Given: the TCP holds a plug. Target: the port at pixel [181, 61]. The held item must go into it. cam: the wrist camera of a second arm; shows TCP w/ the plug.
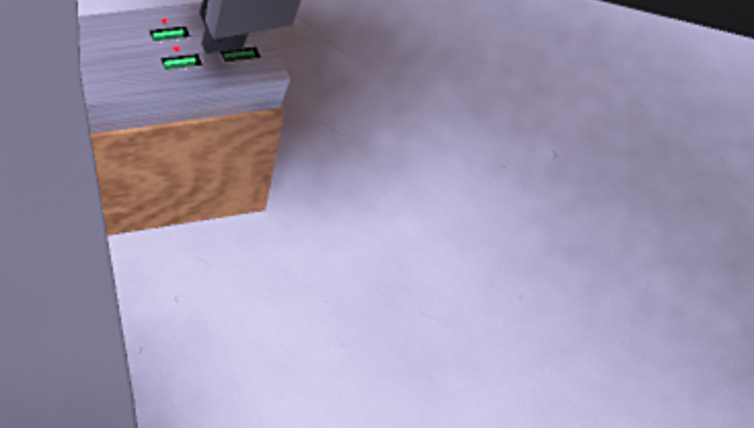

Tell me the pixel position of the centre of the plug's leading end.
(222, 46)
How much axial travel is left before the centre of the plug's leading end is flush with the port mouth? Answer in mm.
6 mm
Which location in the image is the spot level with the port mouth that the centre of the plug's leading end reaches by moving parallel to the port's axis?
(217, 60)
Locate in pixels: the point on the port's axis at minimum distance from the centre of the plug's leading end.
(185, 48)
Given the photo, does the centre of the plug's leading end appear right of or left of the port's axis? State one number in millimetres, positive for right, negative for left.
10
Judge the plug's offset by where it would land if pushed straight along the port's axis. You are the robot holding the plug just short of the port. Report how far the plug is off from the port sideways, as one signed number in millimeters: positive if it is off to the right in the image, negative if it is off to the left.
+10 mm
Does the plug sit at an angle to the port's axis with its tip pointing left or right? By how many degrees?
0°
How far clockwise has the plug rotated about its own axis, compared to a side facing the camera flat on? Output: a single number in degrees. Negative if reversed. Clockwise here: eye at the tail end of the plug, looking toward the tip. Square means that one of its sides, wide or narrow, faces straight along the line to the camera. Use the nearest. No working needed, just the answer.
-32
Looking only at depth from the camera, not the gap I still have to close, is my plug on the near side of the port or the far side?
It's on the far side.
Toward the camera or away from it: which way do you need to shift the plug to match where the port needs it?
Toward
